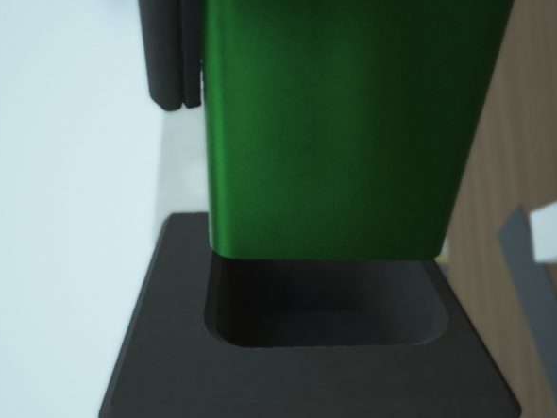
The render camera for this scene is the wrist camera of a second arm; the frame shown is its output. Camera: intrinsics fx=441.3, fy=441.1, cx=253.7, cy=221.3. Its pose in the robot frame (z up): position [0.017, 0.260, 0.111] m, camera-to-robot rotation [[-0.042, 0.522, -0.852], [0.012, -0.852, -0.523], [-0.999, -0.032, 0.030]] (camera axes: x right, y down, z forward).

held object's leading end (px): [315, 200]
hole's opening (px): [315, 266]
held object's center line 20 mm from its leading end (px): [326, 89]
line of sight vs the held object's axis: 61.6°
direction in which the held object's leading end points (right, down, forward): [-0.01, 0.85, 0.52]
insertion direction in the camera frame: [0.03, 0.85, 0.52]
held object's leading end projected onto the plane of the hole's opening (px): [311, 280]
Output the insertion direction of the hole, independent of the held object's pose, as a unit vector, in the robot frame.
[0.00, -1.00, -0.05]
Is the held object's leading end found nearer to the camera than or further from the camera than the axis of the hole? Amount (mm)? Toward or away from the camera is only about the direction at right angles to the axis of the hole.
4.7 mm nearer
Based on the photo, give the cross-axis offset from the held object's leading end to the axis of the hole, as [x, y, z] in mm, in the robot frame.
[-4.6, 0.0, -1.1]
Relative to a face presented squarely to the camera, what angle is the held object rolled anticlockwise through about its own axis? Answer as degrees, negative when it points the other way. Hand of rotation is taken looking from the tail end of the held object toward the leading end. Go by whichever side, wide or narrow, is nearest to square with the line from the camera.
9.3
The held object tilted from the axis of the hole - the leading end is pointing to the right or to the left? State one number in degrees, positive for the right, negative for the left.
-2.7
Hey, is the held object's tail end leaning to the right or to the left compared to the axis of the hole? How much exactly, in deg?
2.7° right
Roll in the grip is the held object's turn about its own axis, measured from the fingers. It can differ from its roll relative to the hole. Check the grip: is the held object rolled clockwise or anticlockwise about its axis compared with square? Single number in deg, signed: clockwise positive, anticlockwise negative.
25.2
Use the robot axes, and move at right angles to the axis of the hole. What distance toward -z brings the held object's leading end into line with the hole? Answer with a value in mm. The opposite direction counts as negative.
1.1
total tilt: 2.7°
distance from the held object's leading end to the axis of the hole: 4.7 mm
